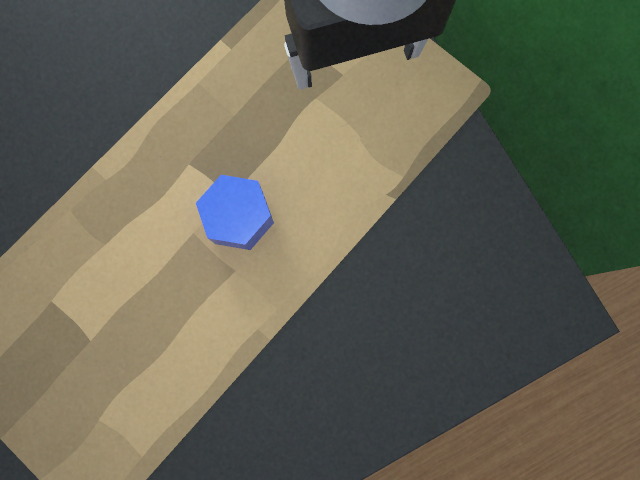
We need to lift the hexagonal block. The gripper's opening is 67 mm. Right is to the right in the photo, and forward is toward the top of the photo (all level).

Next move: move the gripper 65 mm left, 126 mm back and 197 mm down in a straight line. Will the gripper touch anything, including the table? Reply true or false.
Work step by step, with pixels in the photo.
Path of the gripper's tip: (357, 68) to (282, 280)
Height above the table: 189 mm to -8 mm
After 234 mm, a finger hits the table at (315, 262).
Answer: true
